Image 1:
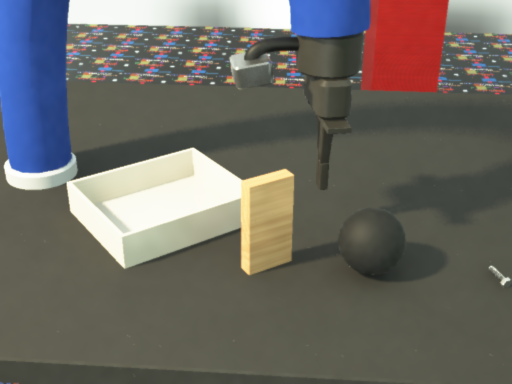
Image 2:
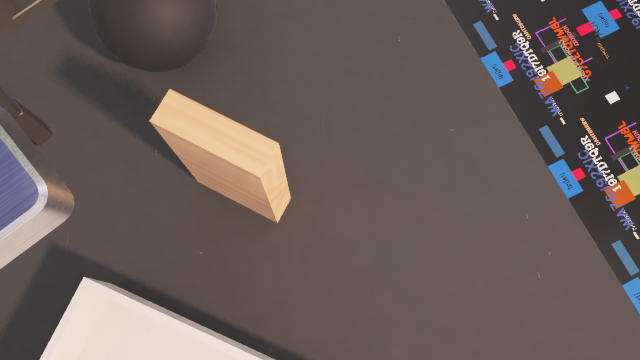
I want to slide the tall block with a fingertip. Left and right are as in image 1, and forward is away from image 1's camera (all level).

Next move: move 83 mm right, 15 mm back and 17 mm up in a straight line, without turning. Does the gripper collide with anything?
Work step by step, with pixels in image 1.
Path of the gripper's tip: (321, 186) to (400, 178)
Height above the table: 53 mm to 70 mm
Nothing is in the way.
Answer: No.
